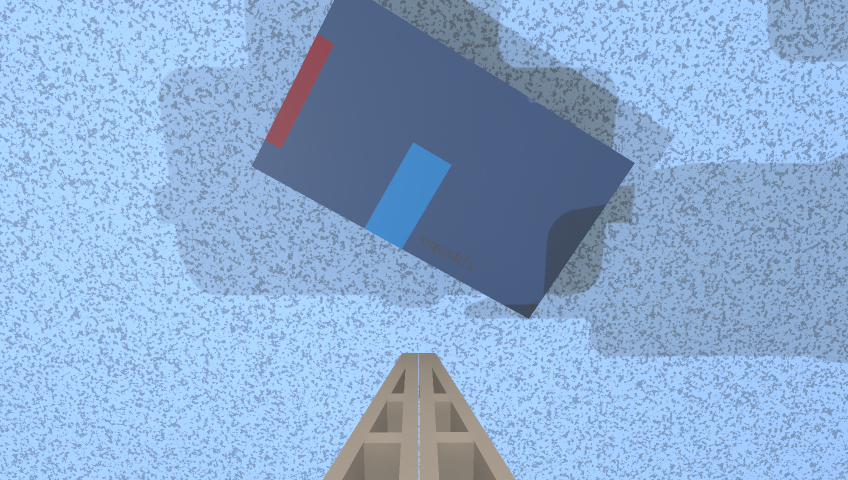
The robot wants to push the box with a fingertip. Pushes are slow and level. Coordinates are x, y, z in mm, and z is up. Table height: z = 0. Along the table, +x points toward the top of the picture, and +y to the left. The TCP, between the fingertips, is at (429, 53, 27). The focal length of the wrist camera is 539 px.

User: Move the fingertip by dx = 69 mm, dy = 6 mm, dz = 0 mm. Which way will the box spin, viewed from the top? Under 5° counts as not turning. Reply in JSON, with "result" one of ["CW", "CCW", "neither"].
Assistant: {"result": "CW"}
